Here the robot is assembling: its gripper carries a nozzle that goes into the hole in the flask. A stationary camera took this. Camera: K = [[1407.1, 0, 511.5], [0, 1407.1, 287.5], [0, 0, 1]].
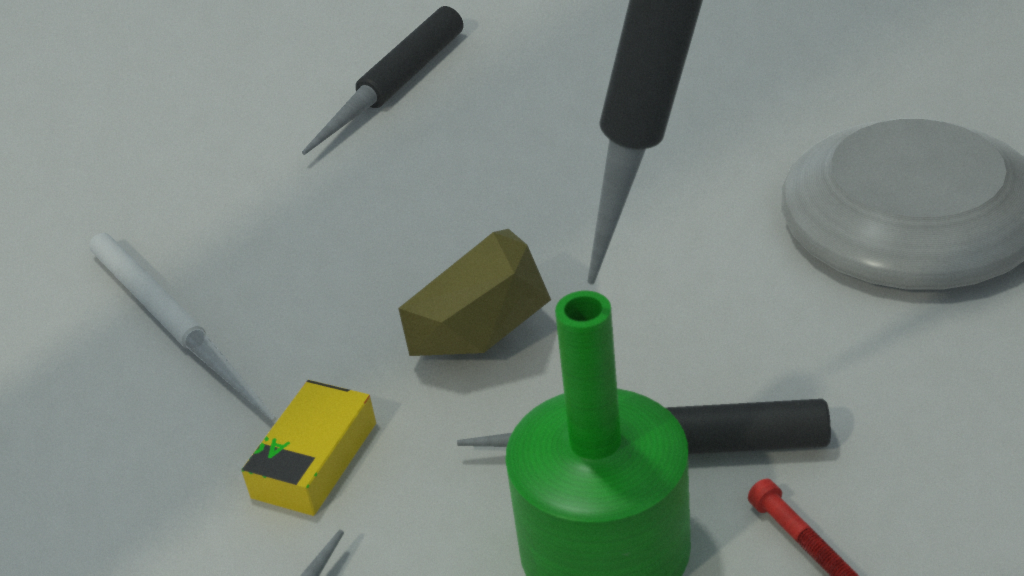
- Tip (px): (591, 282)
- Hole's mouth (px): (583, 308)
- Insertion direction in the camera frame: [0.10, 0.76, 0.64]
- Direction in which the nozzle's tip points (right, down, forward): [-0.15, 0.72, 0.68]
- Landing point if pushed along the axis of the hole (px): (592, 304)
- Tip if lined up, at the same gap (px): (581, 286)

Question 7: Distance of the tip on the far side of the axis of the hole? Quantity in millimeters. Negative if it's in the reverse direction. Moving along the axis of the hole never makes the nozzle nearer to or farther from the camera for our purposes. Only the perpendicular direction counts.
1

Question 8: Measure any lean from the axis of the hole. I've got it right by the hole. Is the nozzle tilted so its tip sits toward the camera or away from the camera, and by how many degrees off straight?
Tip away from the camera, 4°

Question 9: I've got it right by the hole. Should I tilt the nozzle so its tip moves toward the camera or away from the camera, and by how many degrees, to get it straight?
Tip toward the camera, 4°
